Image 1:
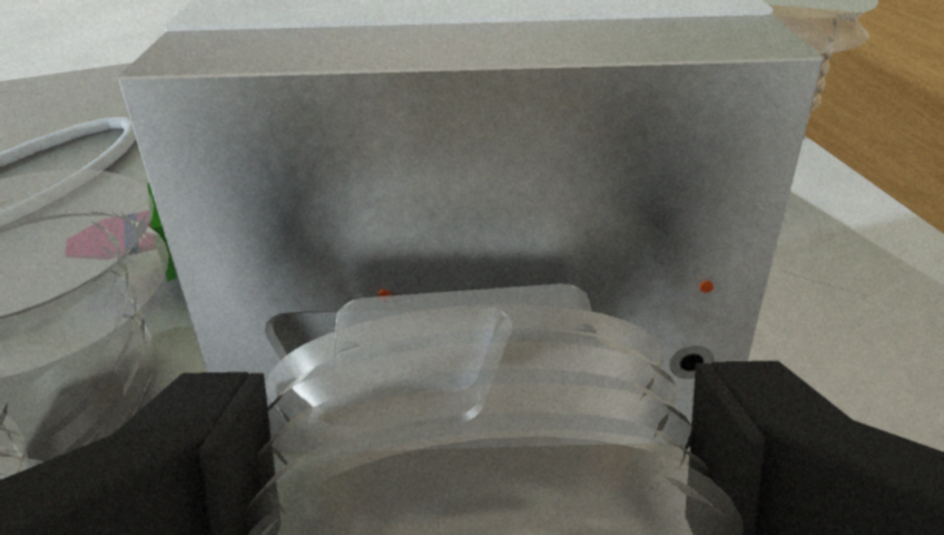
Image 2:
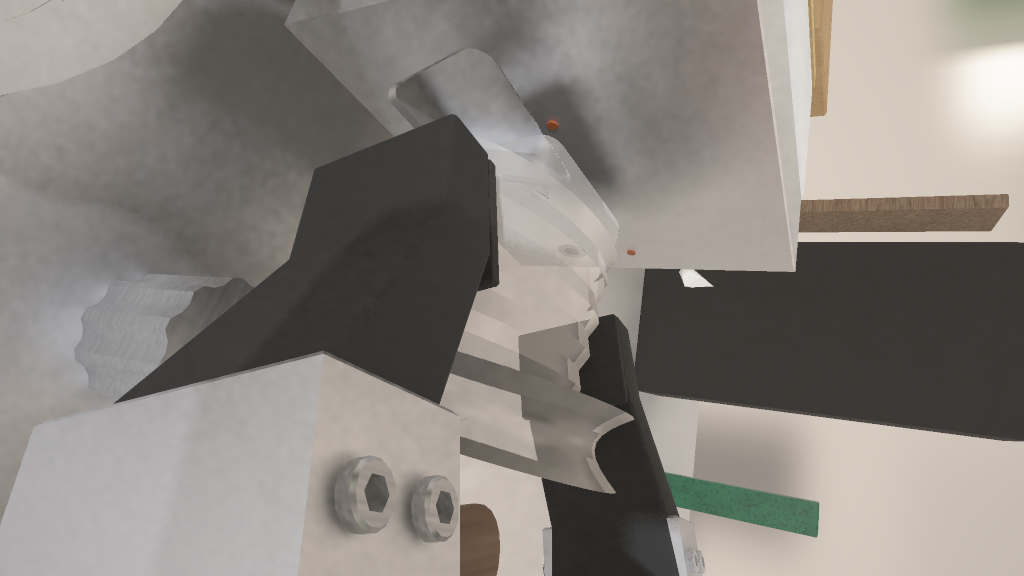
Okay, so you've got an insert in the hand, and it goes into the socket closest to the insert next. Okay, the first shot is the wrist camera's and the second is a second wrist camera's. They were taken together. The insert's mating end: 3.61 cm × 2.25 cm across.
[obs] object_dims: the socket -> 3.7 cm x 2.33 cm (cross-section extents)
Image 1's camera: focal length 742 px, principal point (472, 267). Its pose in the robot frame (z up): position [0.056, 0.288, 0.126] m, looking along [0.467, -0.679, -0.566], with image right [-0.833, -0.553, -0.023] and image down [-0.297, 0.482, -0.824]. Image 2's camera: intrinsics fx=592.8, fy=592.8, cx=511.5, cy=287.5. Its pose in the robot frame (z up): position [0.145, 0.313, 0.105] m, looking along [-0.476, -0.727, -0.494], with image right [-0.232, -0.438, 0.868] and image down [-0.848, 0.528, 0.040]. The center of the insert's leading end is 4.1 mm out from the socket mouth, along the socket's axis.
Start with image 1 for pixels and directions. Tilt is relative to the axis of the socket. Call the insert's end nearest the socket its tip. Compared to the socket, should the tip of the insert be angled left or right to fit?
Right.
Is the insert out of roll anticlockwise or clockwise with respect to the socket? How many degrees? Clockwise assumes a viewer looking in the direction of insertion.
0°
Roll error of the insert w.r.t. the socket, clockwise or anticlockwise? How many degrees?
0°
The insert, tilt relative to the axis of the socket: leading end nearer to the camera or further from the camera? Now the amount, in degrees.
Nearer, 6°
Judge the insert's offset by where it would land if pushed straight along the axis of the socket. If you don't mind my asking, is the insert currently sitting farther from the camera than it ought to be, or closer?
closer
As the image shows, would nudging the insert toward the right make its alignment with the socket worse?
Yes
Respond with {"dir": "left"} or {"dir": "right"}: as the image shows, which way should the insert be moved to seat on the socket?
{"dir": "left"}
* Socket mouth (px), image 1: (393, 370)
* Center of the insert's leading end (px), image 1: (464, 342)
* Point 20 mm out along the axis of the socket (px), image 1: (383, 466)
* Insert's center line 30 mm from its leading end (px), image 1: (483, 520)
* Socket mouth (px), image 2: (477, 132)
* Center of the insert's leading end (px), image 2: (541, 183)
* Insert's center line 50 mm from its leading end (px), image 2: (461, 441)
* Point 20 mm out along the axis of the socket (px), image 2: (448, 227)
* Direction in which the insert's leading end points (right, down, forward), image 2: [0.29, -0.93, 0.22]
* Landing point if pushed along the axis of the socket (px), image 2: (546, 165)
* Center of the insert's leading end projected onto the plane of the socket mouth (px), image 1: (464, 325)
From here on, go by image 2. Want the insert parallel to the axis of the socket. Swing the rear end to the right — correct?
Yes
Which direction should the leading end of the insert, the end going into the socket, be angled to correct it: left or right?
left
